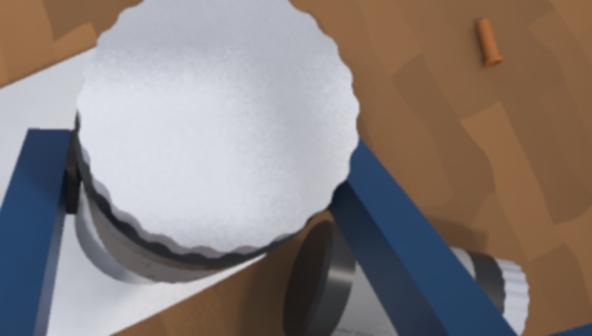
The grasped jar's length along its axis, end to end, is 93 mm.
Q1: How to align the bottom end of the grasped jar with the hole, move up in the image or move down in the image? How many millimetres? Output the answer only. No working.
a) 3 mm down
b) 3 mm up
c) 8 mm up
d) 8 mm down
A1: b

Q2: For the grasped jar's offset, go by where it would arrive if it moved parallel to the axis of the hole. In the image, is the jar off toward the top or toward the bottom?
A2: Bottom

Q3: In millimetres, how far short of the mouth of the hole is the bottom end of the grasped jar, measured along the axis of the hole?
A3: Hard to tell when looking along the axis: about 50 to 76 mm. A side view would settle it.

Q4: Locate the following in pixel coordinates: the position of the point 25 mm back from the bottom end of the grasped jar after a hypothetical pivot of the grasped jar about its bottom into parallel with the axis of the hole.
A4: [183, 185]

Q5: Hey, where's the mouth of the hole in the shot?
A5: [143, 217]

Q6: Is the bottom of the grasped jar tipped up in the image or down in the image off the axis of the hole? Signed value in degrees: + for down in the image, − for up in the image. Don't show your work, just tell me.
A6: 0.0

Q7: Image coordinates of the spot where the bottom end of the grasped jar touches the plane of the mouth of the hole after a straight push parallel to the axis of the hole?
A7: [162, 225]

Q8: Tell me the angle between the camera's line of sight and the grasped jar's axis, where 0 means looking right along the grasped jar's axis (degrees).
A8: 11.0

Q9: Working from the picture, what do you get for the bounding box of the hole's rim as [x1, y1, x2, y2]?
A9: [74, 151, 211, 284]

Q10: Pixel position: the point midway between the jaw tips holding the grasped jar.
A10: [192, 151]

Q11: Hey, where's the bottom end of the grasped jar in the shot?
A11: [174, 200]

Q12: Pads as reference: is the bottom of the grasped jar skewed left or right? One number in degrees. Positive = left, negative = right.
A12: 0.0
